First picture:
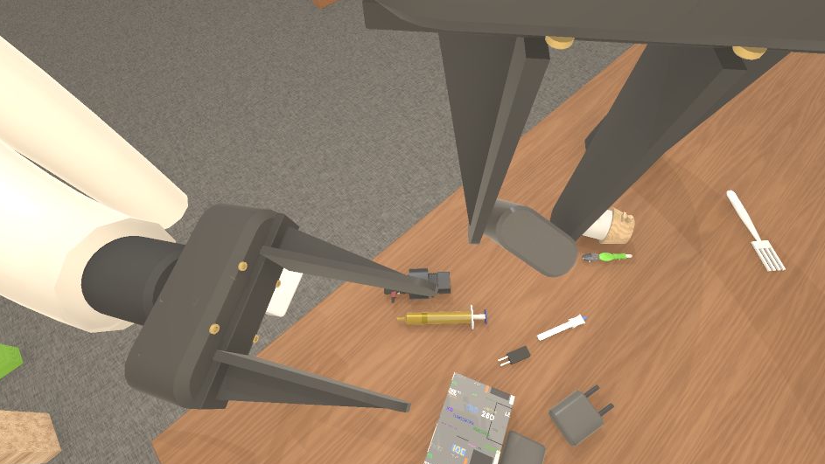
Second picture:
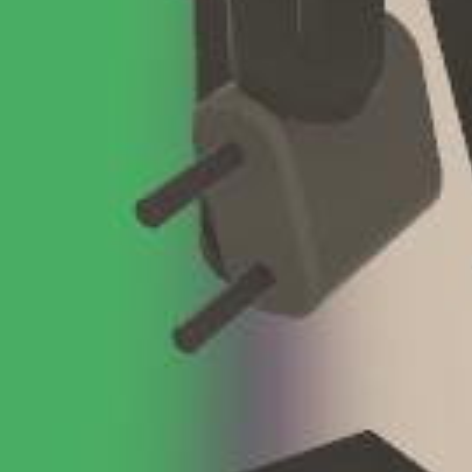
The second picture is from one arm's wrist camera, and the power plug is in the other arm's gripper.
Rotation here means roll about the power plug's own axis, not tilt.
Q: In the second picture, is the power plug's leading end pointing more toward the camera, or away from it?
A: toward
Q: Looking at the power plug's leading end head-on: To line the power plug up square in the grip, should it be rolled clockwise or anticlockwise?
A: clockwise
